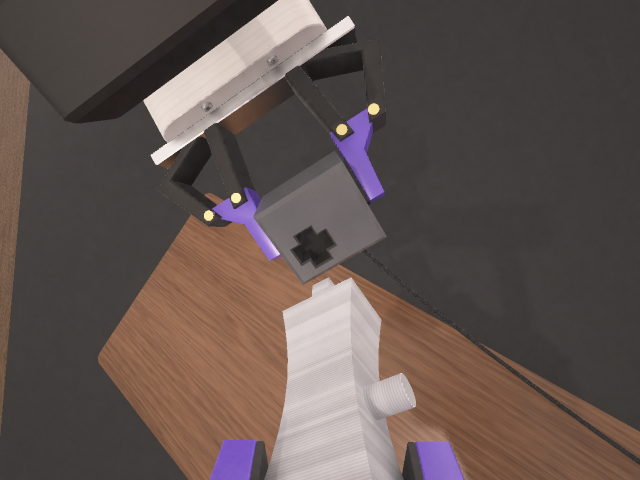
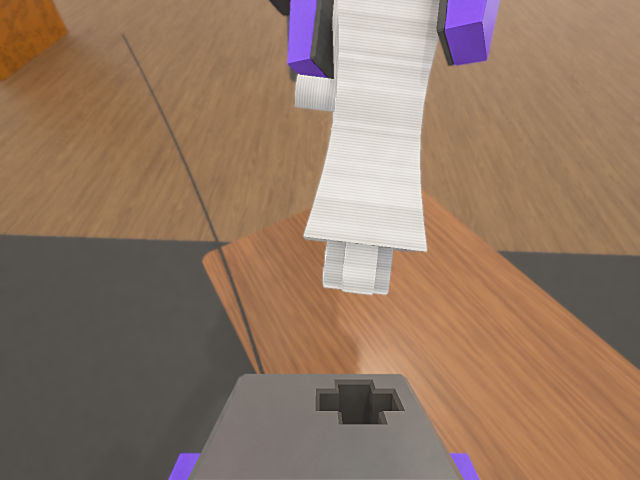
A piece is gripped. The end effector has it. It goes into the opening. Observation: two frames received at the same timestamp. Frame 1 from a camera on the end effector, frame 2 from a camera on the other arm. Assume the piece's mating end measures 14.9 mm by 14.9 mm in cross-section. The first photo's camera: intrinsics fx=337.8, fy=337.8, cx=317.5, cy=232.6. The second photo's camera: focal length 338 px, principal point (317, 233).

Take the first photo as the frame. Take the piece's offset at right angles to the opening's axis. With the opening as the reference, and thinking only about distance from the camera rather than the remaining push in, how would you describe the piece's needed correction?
Closer to the camera
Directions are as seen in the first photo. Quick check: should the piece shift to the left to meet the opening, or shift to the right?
It should shift to the left.
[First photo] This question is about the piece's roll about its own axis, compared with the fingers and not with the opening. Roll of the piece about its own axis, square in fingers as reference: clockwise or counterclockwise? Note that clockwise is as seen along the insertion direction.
Counterclockwise
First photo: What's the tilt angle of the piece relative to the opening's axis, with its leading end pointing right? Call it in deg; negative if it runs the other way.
4
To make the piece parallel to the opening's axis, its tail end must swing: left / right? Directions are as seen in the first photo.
Right
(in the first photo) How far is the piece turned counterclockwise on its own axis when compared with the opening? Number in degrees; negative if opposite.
1
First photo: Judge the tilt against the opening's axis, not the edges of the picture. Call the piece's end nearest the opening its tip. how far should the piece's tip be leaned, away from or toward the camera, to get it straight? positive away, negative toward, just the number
+8°
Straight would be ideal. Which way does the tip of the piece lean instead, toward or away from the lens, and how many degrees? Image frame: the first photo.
Toward the lens, 8°
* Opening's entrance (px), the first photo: (313, 247)
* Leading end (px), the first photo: (331, 295)
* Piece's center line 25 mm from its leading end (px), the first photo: (332, 349)
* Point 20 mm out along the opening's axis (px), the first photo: (315, 270)
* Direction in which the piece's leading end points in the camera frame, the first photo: [0.02, -0.48, 0.88]
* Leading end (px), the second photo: (353, 289)
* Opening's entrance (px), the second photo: (357, 398)
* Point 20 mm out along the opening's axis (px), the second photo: (358, 300)
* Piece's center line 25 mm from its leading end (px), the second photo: (365, 184)
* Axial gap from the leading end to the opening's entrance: 20 mm
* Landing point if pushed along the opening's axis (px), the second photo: (353, 373)
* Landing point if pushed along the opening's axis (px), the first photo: (328, 269)
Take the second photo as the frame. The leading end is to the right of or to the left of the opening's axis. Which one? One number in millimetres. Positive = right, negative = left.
-1
